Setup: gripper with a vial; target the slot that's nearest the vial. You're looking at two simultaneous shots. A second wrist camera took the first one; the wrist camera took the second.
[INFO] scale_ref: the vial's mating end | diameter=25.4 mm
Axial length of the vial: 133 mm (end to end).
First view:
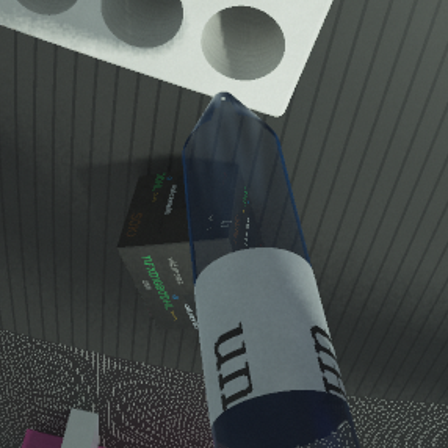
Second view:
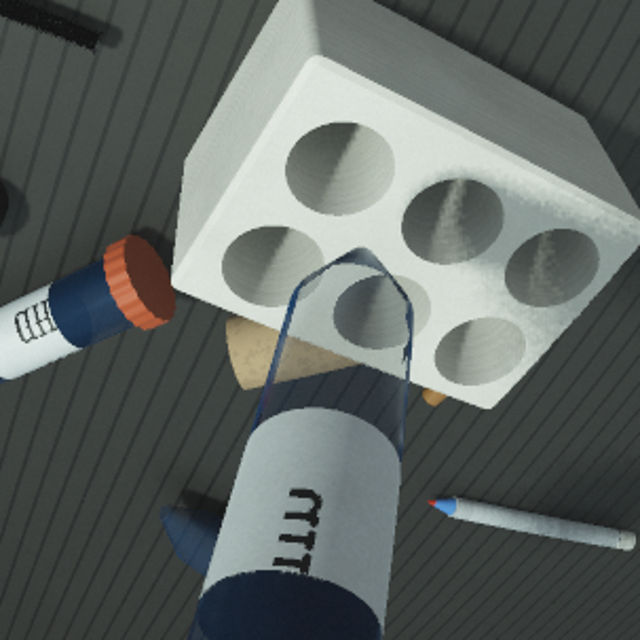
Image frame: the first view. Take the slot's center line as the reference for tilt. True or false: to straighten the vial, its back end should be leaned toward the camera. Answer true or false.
true
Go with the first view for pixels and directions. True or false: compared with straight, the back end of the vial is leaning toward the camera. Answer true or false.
false
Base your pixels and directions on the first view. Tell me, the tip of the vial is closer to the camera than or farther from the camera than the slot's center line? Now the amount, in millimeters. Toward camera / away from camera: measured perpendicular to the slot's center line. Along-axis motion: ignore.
0.4 mm closer
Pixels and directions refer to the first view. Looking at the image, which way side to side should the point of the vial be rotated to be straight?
Right
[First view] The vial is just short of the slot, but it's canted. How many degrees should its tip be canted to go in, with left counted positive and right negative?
-12°
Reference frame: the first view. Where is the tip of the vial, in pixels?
(223,100)
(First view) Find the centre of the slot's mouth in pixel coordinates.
(242,44)
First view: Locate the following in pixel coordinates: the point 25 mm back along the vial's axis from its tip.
(232,159)
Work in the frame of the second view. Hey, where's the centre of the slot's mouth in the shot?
(340,170)
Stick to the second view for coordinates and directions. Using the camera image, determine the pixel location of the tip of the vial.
(361,259)
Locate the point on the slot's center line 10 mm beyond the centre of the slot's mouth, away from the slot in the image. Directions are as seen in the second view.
(343,192)
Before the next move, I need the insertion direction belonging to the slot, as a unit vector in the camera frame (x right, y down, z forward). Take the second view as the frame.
[-0.01, -0.49, 0.87]
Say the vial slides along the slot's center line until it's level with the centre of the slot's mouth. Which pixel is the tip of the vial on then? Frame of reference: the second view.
(348,174)
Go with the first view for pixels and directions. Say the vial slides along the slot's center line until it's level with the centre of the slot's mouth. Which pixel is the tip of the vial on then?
(236,41)
